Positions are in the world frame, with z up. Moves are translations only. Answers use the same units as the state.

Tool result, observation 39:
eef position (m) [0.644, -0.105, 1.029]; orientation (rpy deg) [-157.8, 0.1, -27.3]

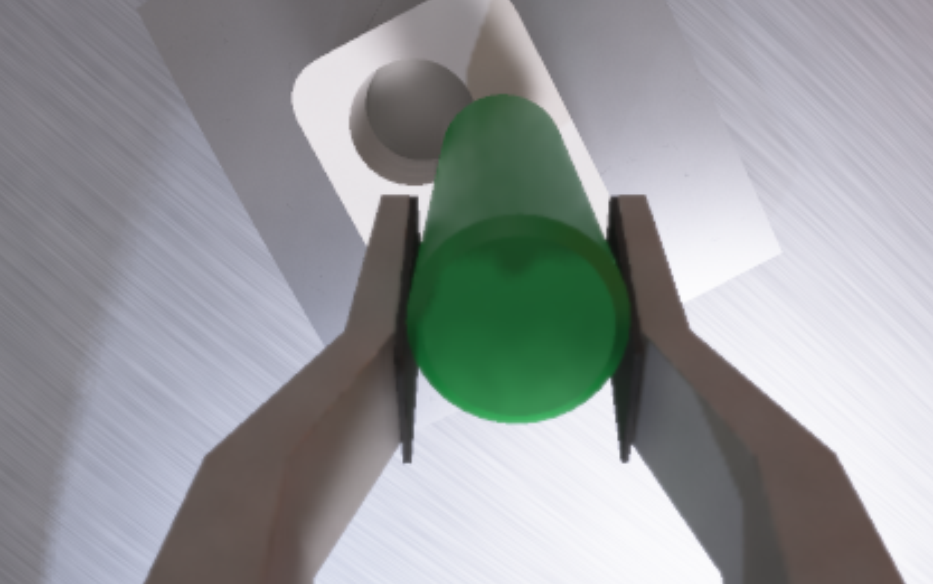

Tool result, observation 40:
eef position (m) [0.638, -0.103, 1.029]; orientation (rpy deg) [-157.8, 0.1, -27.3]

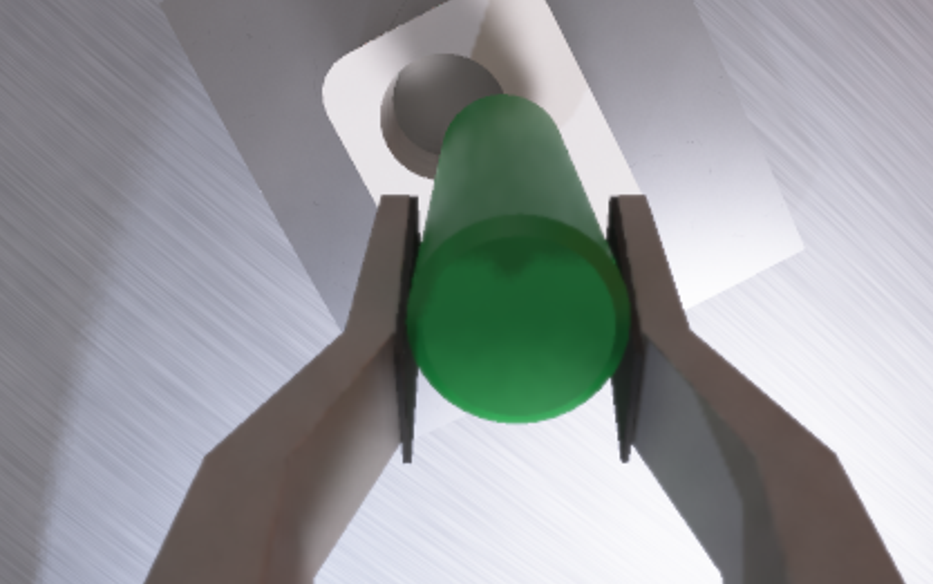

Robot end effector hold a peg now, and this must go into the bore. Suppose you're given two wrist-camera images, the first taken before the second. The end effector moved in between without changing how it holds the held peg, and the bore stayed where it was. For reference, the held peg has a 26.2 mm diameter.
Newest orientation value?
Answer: [-157.8, 0.1, -27.3]

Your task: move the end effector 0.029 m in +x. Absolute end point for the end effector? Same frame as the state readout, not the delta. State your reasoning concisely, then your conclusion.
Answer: Now at [0.638, -0.103, 1.029]
Move by [0.029, 0.000, 0.000]
x: 0.638 + 0.029 = 0.667
y: -0.103 + 0.000 = -0.103
z: 1.029 + 0.000 = 1.029
So: [0.667, -0.103, 1.029]
